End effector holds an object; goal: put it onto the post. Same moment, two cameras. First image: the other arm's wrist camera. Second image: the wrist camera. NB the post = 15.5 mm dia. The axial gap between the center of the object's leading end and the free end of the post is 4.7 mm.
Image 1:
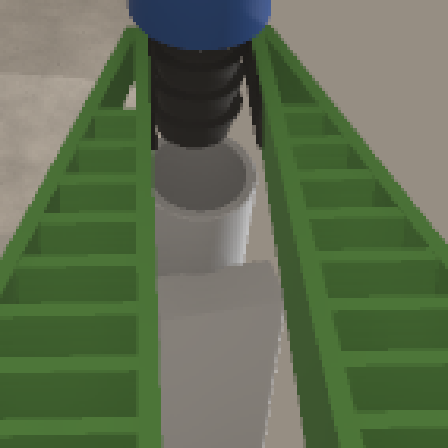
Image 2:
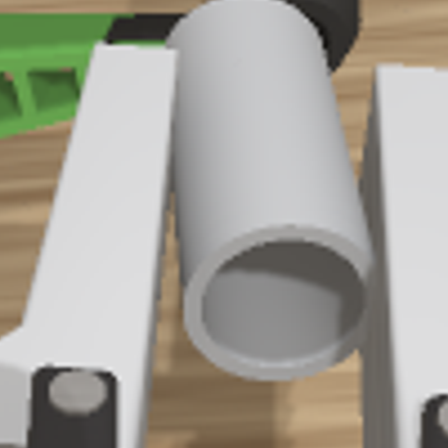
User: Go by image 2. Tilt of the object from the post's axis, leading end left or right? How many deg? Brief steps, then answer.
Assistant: Leading end at [242, 65]
30 mm back along its center line: [268, 218]
If it were straight, that would be at [234, 217]
The difference has a component of 34.2 px right
At about 9.72 px/mm, that's 34.2 / 9.72 = 3.5 mm
Its rear end leans asin(3.5 / 30) = 7° that way, so its leading end points left
So: 7 degrees left
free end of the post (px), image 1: [193, 123]
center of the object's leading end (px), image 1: [197, 172]
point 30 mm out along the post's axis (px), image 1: [186, 249]
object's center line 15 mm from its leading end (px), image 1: [191, 228]
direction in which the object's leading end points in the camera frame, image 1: [0.05, -0.74, -0.67]
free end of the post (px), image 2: [297, 42]
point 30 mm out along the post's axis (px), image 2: [297, 189]
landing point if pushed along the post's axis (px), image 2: [243, 44]
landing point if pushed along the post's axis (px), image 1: [198, 150]
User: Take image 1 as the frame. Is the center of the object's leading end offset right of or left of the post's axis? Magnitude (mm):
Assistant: 1.2 mm right
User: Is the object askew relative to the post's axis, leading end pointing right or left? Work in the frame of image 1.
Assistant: right
